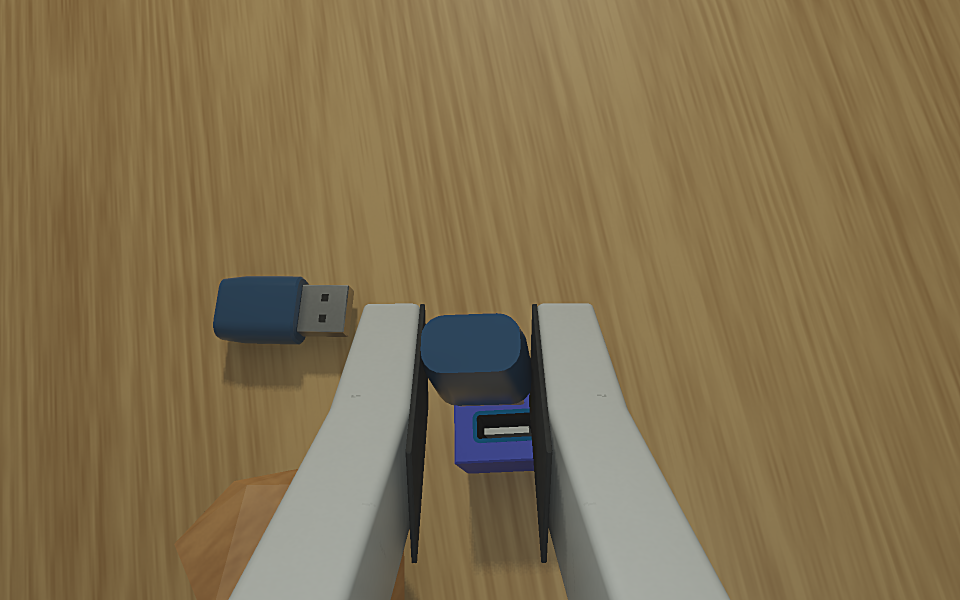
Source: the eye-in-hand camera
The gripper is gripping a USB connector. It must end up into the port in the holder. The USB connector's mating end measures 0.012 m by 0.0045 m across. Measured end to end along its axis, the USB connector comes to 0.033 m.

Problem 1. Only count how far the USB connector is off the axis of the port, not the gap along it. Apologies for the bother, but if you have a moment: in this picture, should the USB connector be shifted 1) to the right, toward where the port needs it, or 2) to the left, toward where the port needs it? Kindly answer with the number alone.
2
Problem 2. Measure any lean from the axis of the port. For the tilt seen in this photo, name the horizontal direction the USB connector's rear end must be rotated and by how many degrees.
Left, 4.1°
